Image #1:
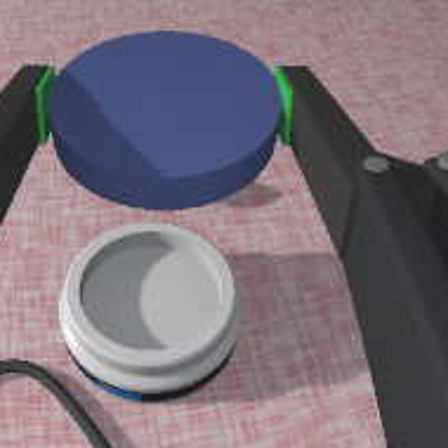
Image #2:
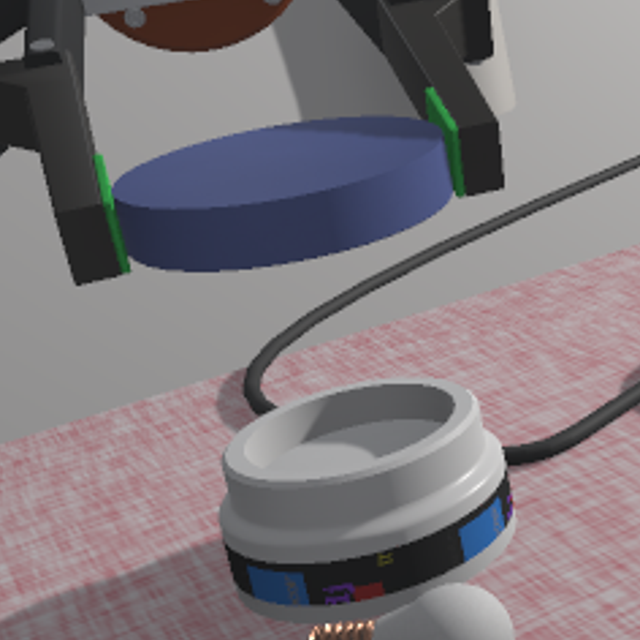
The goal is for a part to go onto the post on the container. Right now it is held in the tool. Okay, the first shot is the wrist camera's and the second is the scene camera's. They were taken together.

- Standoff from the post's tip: 51.8 mm

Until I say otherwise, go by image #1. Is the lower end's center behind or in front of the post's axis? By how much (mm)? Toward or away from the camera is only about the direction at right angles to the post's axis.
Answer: Behind, 20.6 mm

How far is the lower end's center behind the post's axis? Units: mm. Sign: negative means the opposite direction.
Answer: 20.6
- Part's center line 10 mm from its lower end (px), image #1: (164, 97)
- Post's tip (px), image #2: (351, 425)
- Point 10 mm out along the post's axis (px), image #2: (341, 381)
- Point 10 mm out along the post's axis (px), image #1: (150, 271)
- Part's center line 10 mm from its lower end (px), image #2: (283, 165)
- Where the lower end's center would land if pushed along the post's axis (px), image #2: (349, 463)
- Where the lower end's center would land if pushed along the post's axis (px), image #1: (163, 235)

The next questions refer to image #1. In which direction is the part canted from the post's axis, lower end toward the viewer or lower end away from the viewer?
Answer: Toward

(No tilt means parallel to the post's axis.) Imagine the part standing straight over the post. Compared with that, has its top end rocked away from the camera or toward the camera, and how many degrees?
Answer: Away from the camera, 2 degrees.
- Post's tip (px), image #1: (150, 287)

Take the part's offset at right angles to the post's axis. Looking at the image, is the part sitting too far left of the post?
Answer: No

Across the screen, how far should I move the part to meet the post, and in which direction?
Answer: 4.1 mm to the left
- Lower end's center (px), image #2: (294, 216)
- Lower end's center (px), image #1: (164, 125)
